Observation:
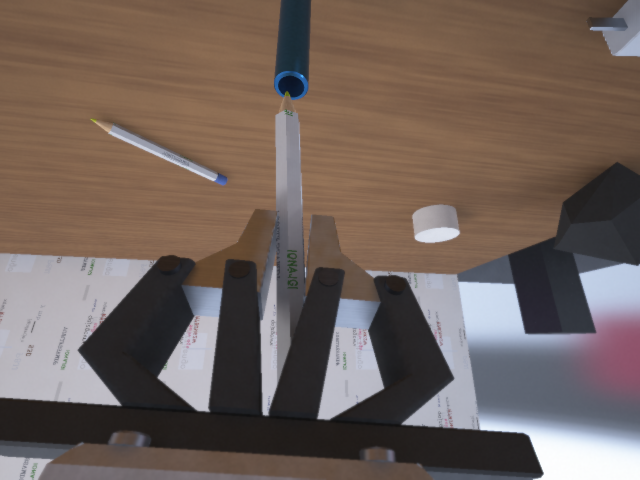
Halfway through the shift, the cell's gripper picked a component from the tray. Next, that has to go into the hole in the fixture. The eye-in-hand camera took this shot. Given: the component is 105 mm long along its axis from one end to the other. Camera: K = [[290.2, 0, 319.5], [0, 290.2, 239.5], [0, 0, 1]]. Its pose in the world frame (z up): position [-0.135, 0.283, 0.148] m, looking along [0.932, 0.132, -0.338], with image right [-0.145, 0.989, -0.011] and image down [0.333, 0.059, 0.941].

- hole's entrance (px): [291, 87]
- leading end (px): [287, 92]
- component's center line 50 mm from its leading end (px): [289, 222]
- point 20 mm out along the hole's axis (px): [288, 133]
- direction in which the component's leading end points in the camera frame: [-0.05, -0.94, 0.33]
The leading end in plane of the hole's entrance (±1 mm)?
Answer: yes
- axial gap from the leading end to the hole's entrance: 0.7 mm
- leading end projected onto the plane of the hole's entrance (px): [287, 90]
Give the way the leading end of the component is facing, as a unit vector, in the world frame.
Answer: [0.00, -0.07, -1.00]
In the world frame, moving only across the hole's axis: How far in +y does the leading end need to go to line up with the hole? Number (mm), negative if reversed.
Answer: 1.3
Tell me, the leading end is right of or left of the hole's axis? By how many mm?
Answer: left, 1.3 mm
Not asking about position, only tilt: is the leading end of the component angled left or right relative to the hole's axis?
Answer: left
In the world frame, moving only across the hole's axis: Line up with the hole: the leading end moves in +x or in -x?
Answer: -x
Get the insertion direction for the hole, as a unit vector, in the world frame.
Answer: [0.00, 0.00, -1.00]
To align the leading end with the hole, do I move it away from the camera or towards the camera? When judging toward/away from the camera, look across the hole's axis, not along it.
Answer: towards
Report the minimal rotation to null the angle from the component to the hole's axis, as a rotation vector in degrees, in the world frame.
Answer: [4, 0, 0]
